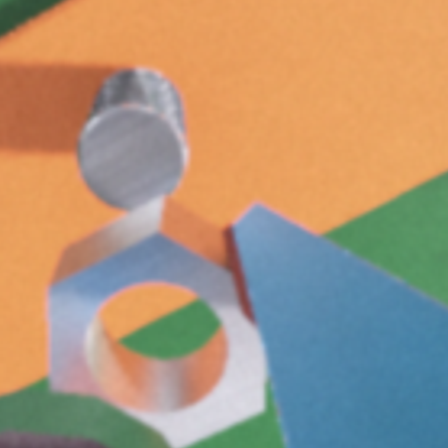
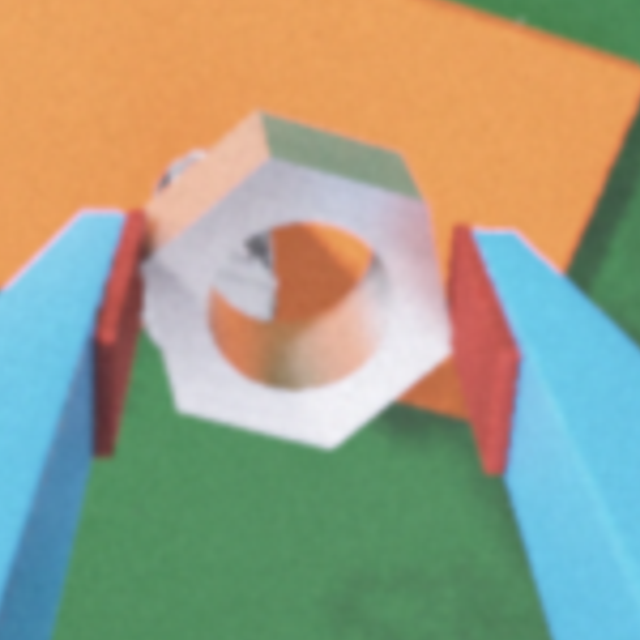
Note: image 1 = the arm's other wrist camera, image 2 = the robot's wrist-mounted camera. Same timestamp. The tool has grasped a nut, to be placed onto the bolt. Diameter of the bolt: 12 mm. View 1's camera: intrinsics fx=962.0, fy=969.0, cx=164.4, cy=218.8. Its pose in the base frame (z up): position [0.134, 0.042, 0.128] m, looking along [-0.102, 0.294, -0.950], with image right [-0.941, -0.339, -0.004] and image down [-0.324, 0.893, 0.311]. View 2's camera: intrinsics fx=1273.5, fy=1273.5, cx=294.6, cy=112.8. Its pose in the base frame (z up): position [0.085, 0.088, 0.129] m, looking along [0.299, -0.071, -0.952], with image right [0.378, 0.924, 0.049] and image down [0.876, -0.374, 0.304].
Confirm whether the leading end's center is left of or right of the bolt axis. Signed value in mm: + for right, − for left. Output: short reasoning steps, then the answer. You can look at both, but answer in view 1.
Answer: Leading end at [162, 301], bolt at [131, 160]
Gap along the axis ≈ 10.5 mm
Pushed straight on, it lands at [163, 263]
Its miss has a component of 38.4 px right
Scale that way ≈ 9.4 px/mm
Offset = 38.4 / 9.4 = 4.1 mm
Final answer: 4.1
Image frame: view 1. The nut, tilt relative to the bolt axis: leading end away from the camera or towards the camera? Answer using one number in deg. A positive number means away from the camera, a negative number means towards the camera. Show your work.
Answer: If it were straight, the nut would be seen about 23° from end-on
It's seen about 25° from end-on
Its back end leans 25 - 23 = 2° away from the camera, so its leading end points towards the camera
Final answer: -2
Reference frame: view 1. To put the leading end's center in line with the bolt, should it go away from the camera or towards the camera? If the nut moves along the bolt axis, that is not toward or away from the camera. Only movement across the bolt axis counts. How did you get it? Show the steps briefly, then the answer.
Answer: View 1: leading end at [162, 301], bolt at [131, 160]
View 2: leading end at [287, 245], bolt at [207, 307]
Let g be the gap along the axis, d the offset away from view 1's camera, and s the offset to the right in view 1
s ≈ 4.1 mm
In view 1 it looks 13.2 mm out along the axis: 0.26 g + 0.96 d - 0.08 s = 13.2
In view 2 it looks -4.7 mm out along the axis: 0.44 g - 0.59 d - 0.68 s = -4.7
Solving: g = 10.7 mm, d = 11.2 mm
Final answer: towards
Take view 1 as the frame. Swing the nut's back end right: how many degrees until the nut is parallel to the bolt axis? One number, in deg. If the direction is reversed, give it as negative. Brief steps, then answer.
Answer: Leading end at [162, 301]
10 mm back along its center line: [157, 349]
If it were straight, that would be at [161, 346]
The difference has a component of 4.4 px left
At about 11.36 px/mm, that's 4.4 / 11.36 = 0.4 mm
Its back end leans asin(0.4 / 10) = 2° that way, so its leading end points right
Final answer: 2
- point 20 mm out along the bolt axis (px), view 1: [123, 220]
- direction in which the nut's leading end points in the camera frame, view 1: [0.04, -0.34, 0.94]
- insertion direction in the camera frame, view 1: [0.00, -0.31, 0.95]
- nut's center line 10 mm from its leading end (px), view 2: [300, 307]
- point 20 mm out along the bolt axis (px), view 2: [202, 436]
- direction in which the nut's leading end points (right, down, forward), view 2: [-0.10, -0.31, 0.94]
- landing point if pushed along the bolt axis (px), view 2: [281, 194]
